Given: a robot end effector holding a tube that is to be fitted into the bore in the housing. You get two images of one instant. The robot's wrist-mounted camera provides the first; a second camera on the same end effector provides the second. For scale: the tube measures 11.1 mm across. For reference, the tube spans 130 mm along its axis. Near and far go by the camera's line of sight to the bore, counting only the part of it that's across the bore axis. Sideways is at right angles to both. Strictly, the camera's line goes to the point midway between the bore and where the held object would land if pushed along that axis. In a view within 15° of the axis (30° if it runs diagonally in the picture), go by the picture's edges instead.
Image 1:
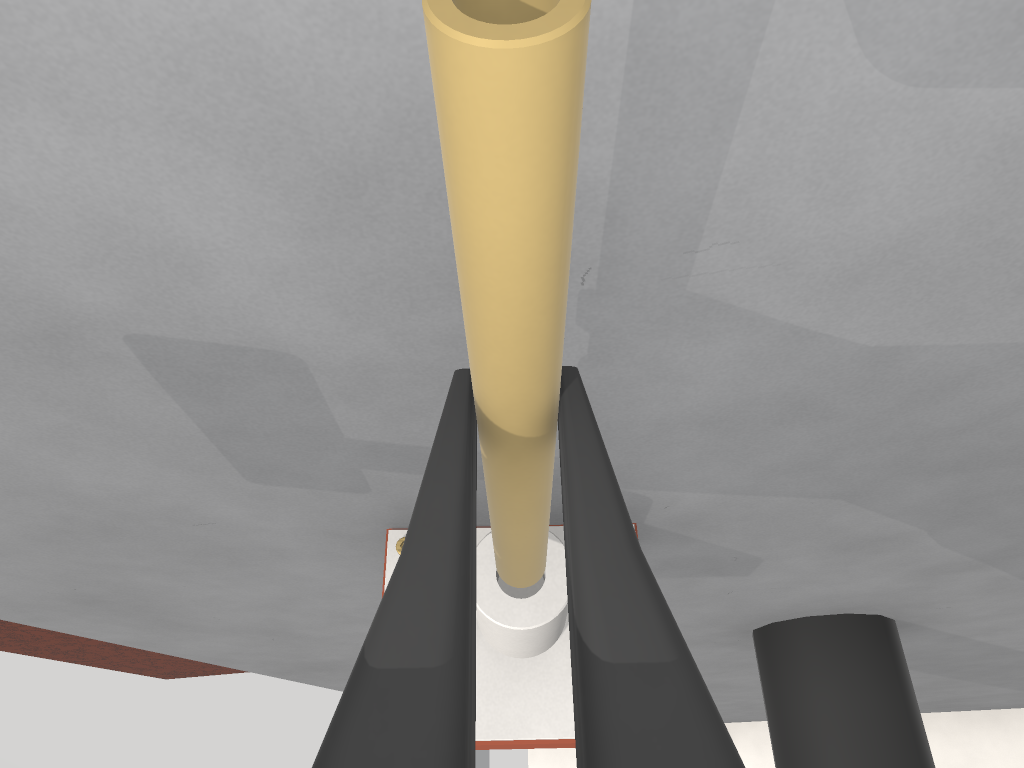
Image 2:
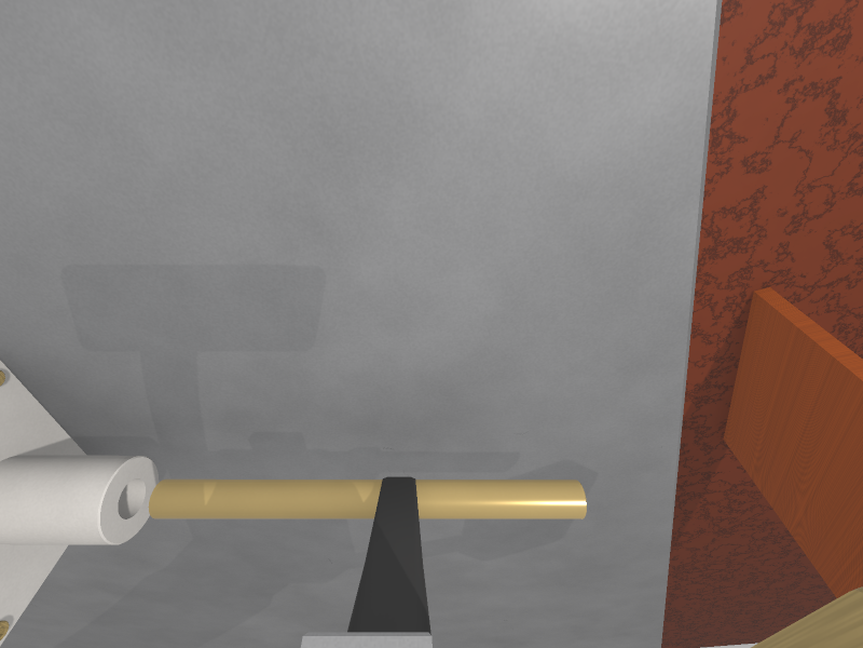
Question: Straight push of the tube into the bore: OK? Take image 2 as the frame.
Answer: Yes. It's lined up and straight, so slide it straight in.

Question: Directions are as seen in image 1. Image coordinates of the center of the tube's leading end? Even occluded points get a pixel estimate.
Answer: (520, 562)

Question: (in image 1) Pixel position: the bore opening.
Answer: (520, 573)

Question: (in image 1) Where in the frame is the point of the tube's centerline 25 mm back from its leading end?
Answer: (519, 525)

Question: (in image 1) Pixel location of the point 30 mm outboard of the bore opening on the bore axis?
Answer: (520, 532)

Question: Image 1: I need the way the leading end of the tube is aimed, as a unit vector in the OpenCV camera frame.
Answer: [0.02, 0.50, 0.87]

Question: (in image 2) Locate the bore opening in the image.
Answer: (132, 498)

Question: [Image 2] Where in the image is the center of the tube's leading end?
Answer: (161, 498)

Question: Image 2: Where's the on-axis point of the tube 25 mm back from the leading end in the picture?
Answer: (241, 498)

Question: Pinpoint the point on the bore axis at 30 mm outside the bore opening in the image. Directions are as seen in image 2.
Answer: (228, 498)

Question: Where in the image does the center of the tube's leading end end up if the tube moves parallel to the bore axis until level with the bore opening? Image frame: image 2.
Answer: (132, 498)

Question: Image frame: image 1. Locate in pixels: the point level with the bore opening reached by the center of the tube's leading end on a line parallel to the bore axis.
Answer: (521, 573)
